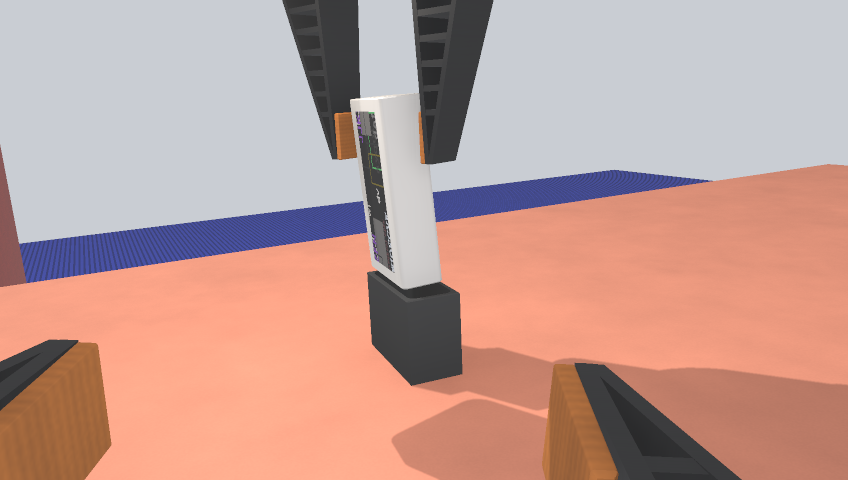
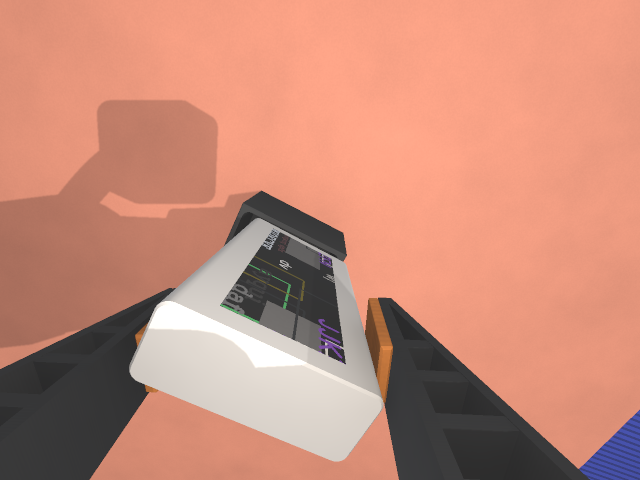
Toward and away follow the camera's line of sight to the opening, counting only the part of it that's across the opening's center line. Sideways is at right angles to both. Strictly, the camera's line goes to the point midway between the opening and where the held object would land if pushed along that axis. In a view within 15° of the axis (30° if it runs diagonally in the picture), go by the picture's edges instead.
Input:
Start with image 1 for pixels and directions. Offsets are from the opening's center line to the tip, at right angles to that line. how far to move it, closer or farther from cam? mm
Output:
closer, 4 mm
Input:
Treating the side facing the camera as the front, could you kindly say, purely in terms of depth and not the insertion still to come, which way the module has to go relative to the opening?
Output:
Toward the front
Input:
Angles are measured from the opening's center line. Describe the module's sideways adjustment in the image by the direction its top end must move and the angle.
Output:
Right, 3.7°
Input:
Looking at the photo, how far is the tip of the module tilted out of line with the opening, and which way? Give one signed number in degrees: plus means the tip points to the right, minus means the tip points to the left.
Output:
3.7°
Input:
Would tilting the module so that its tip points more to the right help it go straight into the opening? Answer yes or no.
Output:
no
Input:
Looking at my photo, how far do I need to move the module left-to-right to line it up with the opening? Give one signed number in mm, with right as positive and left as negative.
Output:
+2 mm
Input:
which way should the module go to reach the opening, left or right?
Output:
right
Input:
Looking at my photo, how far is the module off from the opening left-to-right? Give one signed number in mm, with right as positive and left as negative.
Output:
-2 mm
